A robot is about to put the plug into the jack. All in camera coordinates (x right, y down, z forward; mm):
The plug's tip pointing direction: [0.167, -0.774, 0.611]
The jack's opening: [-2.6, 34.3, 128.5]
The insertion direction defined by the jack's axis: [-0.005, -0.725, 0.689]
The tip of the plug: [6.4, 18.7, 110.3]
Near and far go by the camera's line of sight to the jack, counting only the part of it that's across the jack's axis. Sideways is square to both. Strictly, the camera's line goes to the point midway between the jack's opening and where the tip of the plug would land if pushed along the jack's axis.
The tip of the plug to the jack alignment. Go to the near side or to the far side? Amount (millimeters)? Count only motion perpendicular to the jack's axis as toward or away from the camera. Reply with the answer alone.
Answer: 23.7 mm to the far side
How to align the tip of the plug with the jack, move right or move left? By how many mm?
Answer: 9.5 mm left
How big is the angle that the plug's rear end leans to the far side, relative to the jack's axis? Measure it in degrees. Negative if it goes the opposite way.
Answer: 5.1
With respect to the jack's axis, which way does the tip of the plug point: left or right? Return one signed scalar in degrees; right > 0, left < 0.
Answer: 10.0
